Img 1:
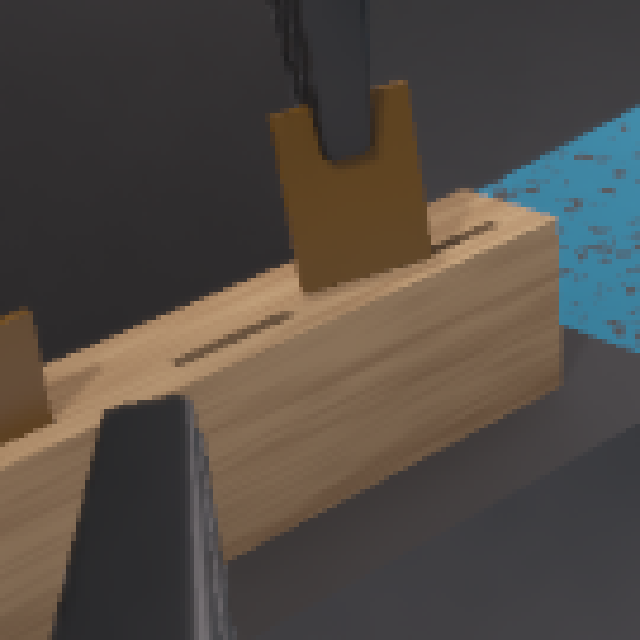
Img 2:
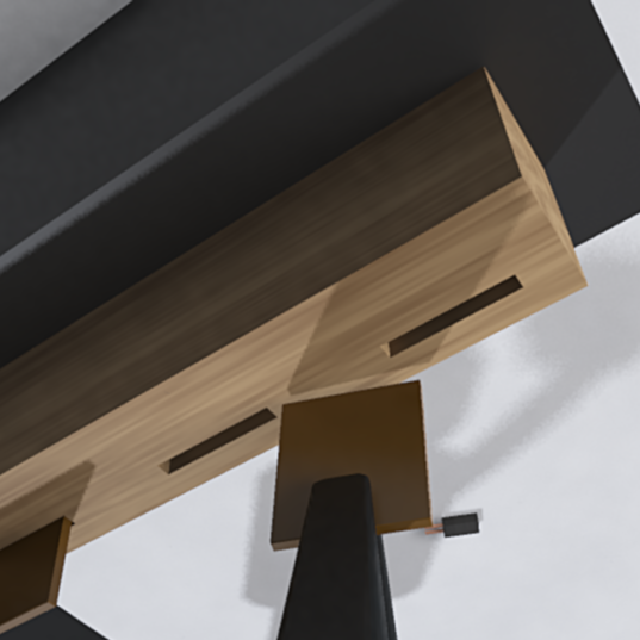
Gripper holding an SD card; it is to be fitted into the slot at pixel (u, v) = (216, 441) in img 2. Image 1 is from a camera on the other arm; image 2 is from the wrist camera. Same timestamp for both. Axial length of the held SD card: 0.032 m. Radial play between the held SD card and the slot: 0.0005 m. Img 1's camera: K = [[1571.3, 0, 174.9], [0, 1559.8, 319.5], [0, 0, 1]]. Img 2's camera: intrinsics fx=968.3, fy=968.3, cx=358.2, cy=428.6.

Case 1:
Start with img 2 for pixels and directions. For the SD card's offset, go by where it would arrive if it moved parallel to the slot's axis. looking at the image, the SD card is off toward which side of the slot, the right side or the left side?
the right side
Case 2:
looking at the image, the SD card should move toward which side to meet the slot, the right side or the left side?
the left side
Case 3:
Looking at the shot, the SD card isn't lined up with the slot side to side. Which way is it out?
Right
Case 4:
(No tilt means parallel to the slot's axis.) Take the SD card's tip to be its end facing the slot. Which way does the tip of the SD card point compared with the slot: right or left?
Right
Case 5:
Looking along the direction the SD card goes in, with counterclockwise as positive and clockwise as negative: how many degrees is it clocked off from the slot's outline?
-20°
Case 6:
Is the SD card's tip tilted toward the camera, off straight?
No.
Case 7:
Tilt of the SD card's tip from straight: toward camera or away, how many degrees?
Away, 4°
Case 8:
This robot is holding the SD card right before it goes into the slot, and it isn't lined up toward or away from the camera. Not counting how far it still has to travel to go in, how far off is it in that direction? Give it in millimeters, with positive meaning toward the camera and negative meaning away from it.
+13 mm
